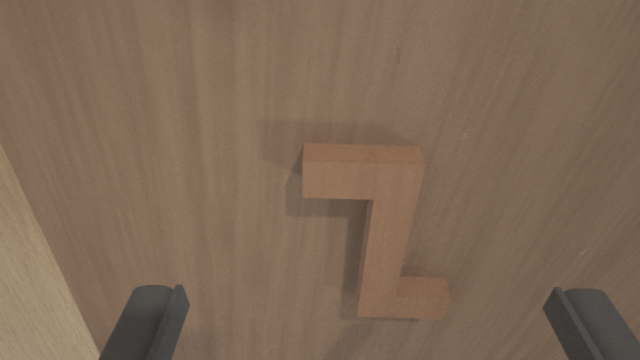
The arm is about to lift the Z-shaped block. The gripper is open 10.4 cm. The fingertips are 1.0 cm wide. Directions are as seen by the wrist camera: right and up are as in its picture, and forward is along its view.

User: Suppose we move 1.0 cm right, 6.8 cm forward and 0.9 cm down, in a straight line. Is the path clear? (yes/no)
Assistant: yes

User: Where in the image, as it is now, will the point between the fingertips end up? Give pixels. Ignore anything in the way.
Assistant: (368, 269)

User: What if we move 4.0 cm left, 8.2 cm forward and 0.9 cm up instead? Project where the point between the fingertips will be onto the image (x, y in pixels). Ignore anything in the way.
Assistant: (266, 228)

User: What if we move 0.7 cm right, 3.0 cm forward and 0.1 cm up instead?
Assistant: (374, 269)

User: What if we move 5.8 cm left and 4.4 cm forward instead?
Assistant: (208, 261)
